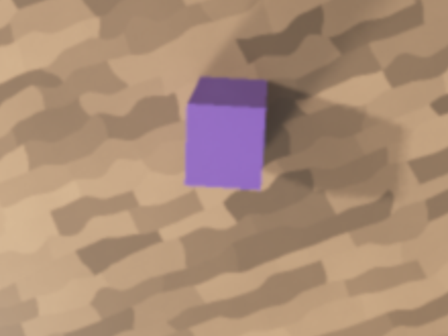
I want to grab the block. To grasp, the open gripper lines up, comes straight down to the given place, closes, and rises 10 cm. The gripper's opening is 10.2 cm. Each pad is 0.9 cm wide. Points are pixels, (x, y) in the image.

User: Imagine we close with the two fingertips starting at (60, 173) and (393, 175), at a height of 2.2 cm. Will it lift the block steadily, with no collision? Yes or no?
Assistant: Yes
